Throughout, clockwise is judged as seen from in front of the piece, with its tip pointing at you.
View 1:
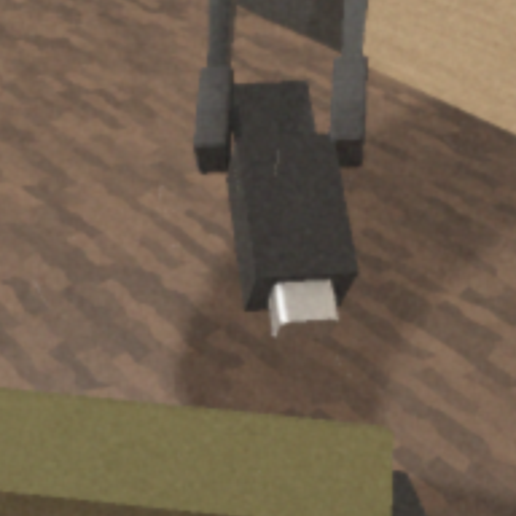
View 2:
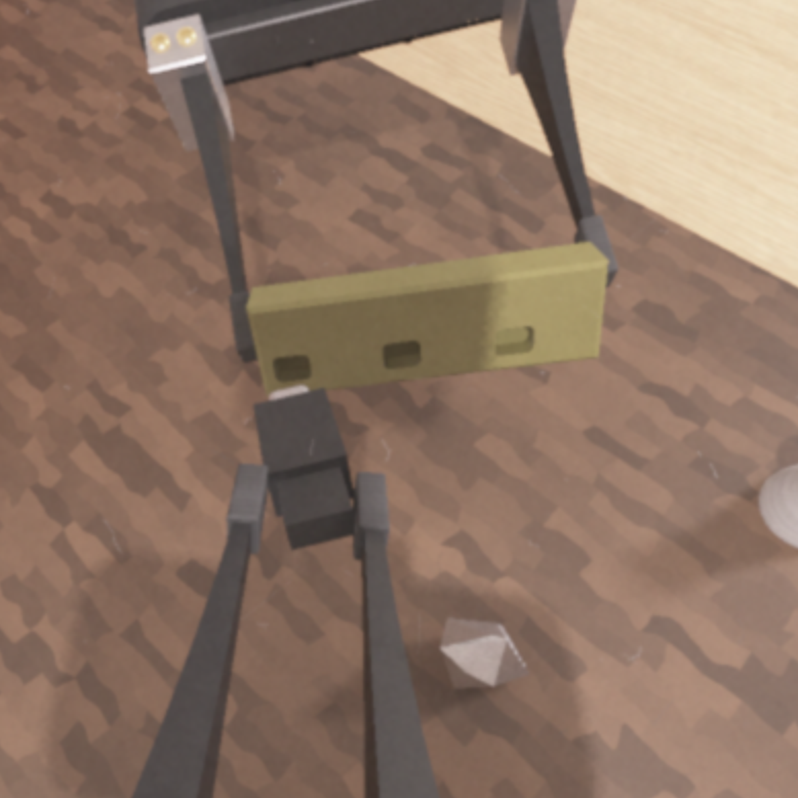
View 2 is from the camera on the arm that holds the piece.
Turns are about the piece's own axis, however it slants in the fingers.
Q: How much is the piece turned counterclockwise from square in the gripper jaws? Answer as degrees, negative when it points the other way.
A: -13.8

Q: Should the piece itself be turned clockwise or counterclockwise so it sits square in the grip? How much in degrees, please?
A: Counterclockwise, 13.8°
